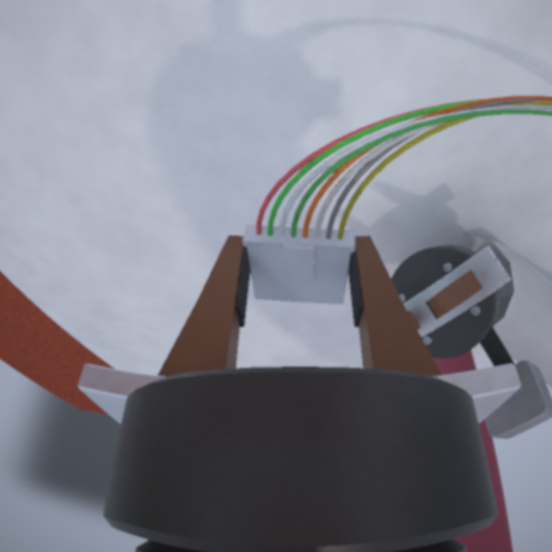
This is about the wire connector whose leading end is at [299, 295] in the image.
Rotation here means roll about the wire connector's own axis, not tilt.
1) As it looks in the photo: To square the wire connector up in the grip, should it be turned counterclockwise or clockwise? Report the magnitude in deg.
counterclockwise, 4°
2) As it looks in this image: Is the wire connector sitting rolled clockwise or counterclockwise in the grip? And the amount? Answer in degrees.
clockwise, 4°
